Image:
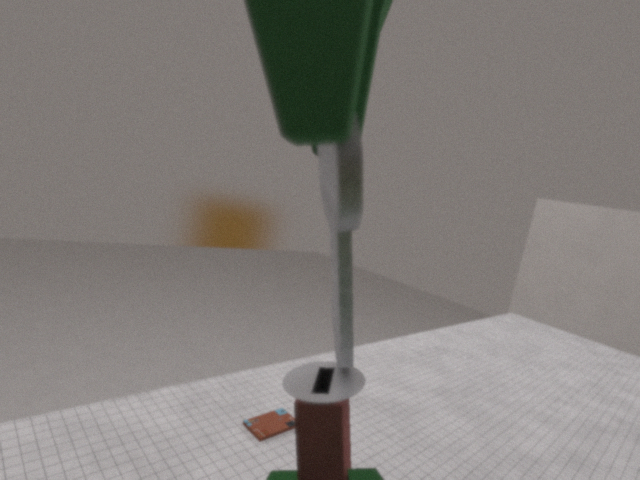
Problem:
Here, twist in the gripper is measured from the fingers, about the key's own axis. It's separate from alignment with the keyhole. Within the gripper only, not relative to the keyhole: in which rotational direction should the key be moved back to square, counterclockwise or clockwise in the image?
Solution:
Clockwise

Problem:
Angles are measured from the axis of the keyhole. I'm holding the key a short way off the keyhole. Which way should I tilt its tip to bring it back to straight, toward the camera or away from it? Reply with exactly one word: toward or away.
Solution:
toward

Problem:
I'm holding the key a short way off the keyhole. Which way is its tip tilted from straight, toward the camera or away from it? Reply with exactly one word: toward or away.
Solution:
away

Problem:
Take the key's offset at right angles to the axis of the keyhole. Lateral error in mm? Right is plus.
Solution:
4 mm

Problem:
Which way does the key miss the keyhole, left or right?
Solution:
right

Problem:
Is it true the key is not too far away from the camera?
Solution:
No

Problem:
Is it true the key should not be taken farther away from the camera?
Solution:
Yes

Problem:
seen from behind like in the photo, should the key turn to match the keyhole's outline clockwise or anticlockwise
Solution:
clockwise

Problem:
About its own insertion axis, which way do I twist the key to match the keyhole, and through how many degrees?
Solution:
Clockwise, through 16 degrees.
